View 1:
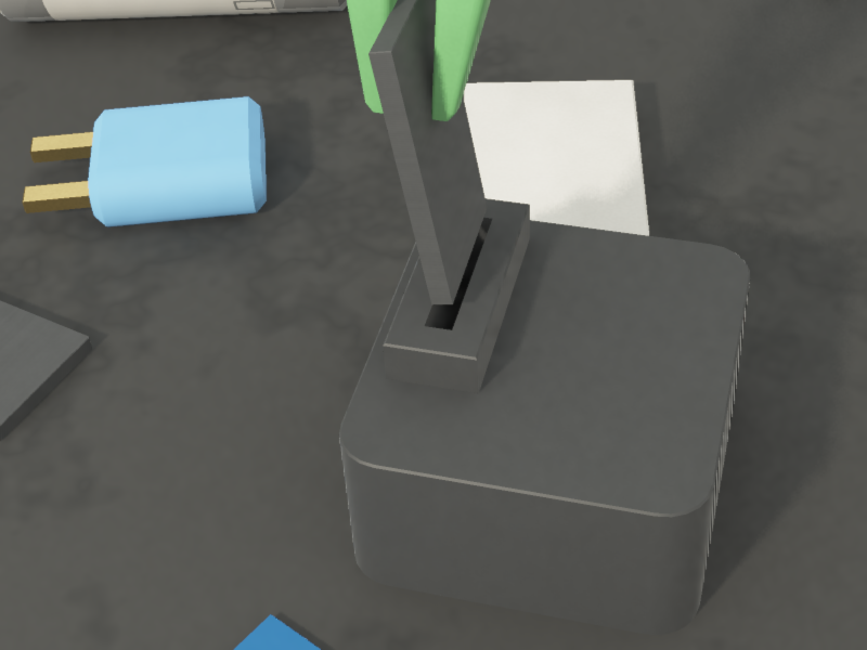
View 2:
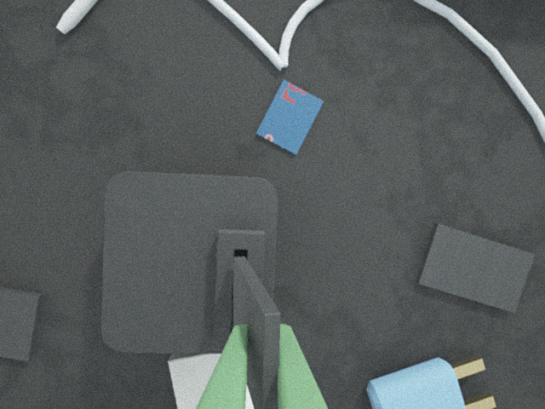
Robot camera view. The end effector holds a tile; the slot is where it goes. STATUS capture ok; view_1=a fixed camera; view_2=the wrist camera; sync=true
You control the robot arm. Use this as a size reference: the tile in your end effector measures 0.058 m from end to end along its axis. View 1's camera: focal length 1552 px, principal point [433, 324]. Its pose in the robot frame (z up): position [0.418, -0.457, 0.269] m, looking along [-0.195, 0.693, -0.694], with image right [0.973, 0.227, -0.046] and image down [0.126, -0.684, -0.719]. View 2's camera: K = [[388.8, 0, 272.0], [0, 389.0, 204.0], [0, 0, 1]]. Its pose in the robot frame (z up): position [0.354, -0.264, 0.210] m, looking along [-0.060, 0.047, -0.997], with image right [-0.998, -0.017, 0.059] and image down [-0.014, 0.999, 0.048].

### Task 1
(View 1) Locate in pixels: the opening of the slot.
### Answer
[459, 270]

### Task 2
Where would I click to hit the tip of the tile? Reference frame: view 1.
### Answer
[460, 254]

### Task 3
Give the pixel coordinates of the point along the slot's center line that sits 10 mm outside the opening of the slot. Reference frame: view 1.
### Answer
[458, 234]

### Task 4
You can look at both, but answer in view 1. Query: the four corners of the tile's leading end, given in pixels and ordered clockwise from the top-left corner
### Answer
[468, 208], [487, 208], [452, 305], [431, 305]

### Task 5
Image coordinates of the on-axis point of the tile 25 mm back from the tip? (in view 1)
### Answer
[437, 154]

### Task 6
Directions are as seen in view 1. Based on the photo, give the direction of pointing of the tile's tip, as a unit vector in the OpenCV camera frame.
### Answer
[0.20, 0.78, 0.59]

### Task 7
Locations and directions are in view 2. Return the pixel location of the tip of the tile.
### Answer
[238, 297]

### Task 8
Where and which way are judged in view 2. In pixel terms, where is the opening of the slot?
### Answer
[239, 292]

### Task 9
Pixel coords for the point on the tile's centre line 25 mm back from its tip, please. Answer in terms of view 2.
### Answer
[249, 323]

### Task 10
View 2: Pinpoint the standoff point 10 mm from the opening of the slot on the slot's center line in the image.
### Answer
[238, 298]

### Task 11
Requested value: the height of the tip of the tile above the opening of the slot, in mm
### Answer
3.0

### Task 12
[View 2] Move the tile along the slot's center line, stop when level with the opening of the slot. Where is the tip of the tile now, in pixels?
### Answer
[238, 295]

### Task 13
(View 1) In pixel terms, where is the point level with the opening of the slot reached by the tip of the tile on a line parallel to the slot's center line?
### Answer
[461, 265]

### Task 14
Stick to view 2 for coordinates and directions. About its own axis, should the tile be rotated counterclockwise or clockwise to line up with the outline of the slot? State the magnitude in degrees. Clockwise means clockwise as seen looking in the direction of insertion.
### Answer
2° clockwise

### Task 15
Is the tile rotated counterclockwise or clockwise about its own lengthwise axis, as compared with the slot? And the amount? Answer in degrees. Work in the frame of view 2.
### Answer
2° counterclockwise

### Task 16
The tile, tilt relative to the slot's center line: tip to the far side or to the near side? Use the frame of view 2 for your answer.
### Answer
Near side

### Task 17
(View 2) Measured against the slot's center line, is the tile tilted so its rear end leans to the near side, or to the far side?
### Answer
Far side

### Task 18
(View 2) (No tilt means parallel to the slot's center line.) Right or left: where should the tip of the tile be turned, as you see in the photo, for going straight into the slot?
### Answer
right

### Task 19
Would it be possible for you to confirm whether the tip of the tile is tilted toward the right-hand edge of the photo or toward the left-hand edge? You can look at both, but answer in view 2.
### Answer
It is tilted toward the left-hand edge.

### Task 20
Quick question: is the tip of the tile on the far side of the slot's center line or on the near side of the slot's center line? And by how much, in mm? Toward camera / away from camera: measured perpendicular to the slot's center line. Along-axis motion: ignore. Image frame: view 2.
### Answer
1.5 mm to the far side

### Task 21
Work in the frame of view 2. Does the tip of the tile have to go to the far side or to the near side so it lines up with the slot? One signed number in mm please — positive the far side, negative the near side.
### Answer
-1.5

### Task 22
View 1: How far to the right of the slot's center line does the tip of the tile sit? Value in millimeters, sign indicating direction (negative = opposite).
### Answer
0.4
